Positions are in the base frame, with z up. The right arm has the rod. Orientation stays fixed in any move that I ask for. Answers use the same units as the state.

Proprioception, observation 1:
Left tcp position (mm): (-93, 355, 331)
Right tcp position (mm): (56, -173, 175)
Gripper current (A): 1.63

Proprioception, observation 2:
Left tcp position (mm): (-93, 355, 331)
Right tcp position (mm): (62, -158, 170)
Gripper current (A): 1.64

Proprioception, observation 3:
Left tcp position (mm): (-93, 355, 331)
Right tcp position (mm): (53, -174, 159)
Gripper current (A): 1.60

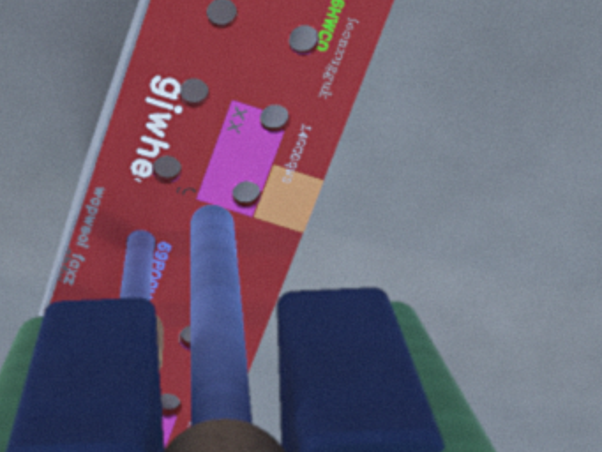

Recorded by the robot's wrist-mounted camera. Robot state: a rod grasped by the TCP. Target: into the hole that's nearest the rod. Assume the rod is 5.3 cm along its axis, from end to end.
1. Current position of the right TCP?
(53, -174, 159)

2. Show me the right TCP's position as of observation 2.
(62, -158, 170)
